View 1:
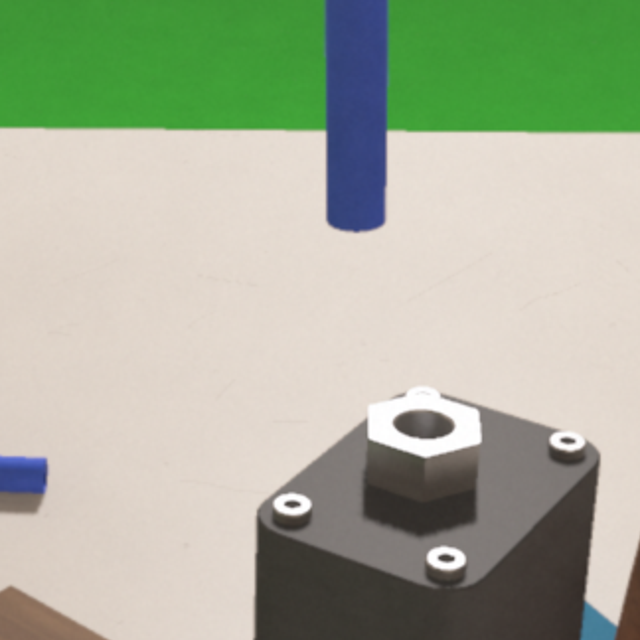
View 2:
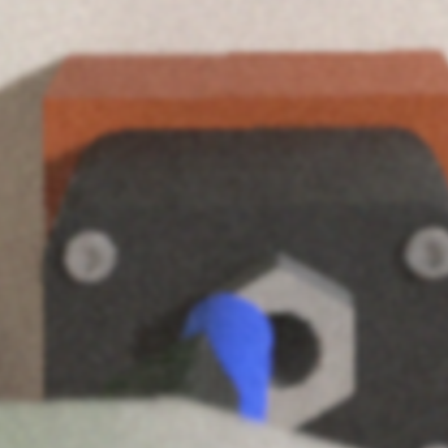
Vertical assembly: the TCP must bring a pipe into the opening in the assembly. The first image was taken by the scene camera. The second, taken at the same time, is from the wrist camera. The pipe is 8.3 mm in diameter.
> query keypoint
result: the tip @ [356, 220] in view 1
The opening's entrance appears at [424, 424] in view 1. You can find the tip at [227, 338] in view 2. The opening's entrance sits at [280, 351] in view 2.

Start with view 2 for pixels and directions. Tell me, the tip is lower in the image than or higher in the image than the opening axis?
higher
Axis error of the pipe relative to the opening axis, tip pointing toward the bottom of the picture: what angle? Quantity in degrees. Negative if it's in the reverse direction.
2
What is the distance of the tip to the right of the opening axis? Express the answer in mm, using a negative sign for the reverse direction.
-6
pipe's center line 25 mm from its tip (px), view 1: [356, 47]
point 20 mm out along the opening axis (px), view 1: [432, 299]
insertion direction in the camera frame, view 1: [-0.03, 0.89, 0.46]
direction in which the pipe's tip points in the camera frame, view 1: [0.01, 0.89, 0.46]
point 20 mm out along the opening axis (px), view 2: [284, 403]
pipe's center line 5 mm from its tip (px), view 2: [225, 350]
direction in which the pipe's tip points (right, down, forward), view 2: [0.06, 0.04, 1.00]
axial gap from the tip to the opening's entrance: 32 mm
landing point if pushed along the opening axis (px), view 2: [229, 263]
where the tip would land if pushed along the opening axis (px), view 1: [347, 420]
